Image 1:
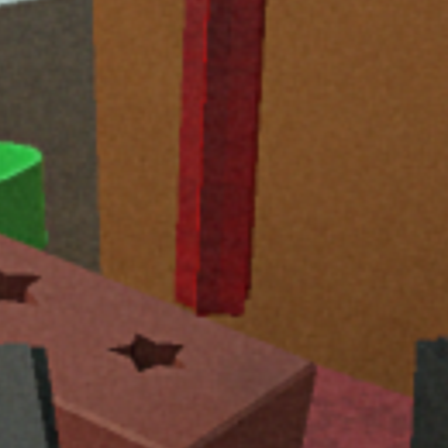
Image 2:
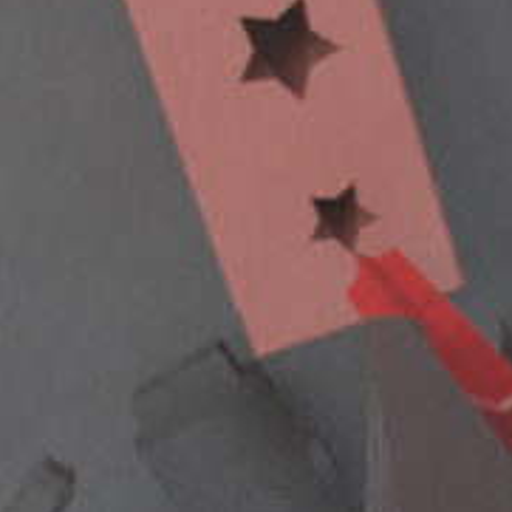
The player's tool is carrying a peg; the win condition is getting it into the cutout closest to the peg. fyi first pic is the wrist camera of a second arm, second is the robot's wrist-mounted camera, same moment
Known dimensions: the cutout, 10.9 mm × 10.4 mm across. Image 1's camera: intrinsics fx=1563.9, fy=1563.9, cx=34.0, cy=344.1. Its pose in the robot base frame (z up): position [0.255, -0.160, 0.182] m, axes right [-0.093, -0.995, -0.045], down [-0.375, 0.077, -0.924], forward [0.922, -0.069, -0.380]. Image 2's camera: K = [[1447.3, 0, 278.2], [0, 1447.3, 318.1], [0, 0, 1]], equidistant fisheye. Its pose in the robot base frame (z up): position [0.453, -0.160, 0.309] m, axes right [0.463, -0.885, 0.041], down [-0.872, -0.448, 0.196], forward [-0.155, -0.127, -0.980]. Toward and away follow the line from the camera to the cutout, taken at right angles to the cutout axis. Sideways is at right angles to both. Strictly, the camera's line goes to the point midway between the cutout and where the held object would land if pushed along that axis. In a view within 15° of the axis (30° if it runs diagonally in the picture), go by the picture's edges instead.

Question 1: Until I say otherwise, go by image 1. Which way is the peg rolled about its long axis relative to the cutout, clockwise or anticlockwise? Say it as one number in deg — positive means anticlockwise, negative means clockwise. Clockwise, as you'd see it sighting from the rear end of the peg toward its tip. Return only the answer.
-13
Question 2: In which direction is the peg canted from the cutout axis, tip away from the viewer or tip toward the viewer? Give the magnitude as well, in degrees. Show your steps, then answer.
If it were straight, the peg would be seen about 64° from end-on
It's seen about 70° from end-on
Its rear end leans 70 - 64 = 6° away from the viewer, so its tip points toward the viewer
So: 6° toward
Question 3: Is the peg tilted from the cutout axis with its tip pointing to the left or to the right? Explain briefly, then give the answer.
Tip at (213, 308)
30 mm back along its center line: (225, 67)
If it were straight, that would be at (250, 75)
The difference has a component of 26.0 px to the left
At about 8.7 px/mm, that's 26.0 / 8.7 = 3.0 mm
Its rear end leans asin(3.0 / 30) = 6° that way, so its tip points to the right
So: right
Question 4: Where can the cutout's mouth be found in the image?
(150, 353)
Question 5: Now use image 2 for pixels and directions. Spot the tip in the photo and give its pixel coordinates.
(377, 277)
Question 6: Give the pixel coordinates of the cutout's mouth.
(341, 218)
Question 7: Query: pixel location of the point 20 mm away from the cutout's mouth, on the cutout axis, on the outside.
(362, 261)
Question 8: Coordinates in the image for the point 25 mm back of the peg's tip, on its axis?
(407, 315)
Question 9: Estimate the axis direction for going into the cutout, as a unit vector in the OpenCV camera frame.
[-0.09, -0.35, 0.93]
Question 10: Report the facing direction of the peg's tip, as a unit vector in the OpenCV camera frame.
[-0.08, -0.21, 0.97]
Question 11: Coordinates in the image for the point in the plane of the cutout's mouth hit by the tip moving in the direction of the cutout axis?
(367, 258)
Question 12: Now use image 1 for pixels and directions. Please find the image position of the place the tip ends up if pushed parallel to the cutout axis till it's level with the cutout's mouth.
(204, 368)
